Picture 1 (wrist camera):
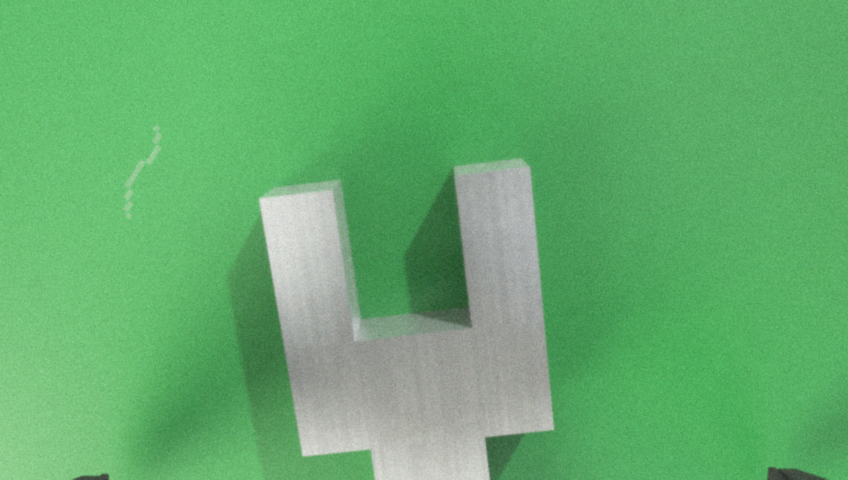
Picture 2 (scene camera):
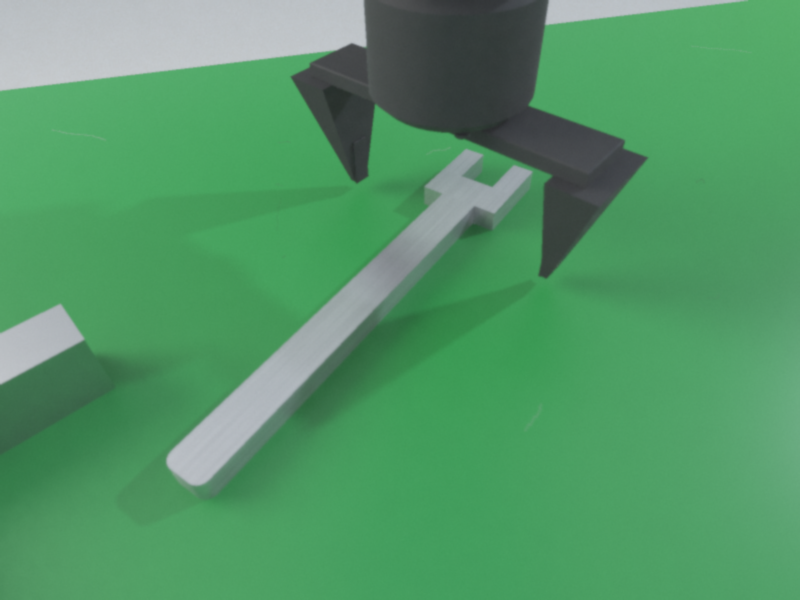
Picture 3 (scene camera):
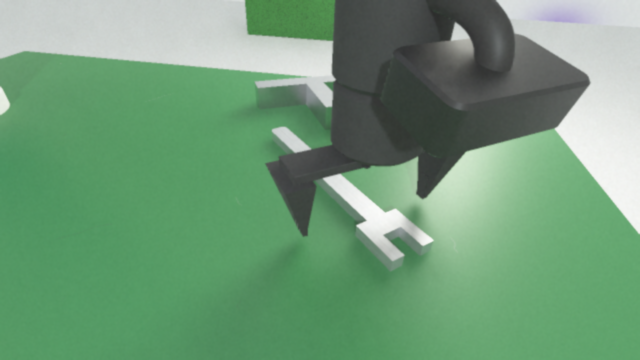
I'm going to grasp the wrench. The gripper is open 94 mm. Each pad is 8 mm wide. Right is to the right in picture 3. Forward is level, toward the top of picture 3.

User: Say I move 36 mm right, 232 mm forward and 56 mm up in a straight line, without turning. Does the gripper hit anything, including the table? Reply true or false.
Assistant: false
